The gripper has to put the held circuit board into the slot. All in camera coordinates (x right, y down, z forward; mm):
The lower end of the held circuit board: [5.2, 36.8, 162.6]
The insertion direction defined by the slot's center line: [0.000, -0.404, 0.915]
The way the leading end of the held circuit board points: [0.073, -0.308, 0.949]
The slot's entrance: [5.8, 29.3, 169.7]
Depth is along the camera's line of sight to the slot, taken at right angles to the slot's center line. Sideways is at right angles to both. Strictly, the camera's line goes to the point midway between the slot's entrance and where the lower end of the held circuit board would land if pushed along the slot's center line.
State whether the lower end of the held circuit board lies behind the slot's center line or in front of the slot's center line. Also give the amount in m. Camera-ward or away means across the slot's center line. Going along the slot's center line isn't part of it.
Behind, 0.0039 m
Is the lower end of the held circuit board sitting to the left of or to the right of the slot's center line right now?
Left
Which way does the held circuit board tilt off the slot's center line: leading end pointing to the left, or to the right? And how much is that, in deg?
Right, 4°
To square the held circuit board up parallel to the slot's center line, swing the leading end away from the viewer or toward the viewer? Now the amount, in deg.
Toward, 6°
